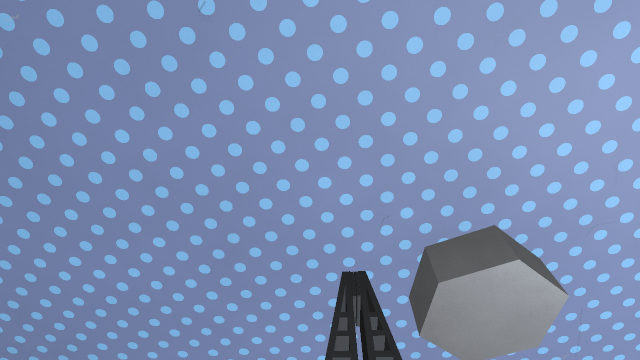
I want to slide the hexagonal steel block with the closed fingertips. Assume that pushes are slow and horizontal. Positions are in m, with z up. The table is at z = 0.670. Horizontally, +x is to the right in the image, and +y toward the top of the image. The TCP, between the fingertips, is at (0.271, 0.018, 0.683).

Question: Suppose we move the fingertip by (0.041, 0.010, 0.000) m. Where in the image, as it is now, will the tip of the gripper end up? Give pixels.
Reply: (449, 269)

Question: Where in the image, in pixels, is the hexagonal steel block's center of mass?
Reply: (481, 296)

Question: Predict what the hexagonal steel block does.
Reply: It slides, and turns clockwise by about 15° (seen from above).

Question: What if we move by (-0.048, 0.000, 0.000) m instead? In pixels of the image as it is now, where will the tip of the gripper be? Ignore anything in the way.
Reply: (245, 285)

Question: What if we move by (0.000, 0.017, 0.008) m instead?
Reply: (356, 269)

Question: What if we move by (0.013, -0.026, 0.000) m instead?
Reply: (378, 326)
